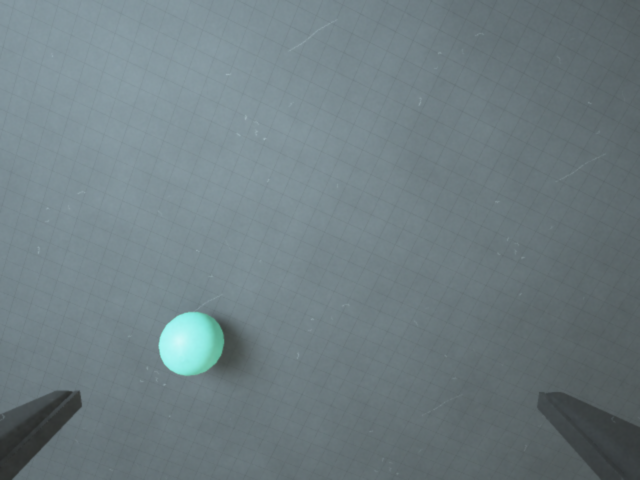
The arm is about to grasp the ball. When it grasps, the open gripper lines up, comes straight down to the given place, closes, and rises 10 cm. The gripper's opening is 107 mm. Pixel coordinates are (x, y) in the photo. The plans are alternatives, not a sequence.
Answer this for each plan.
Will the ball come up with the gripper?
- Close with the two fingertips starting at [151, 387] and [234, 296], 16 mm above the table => Yes.
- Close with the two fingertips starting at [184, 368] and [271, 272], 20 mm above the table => No.
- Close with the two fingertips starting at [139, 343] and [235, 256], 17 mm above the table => No.
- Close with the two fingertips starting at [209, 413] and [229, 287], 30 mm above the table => No.
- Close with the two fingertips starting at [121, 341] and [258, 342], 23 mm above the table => Yes.
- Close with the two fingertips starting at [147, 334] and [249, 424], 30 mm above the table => No.
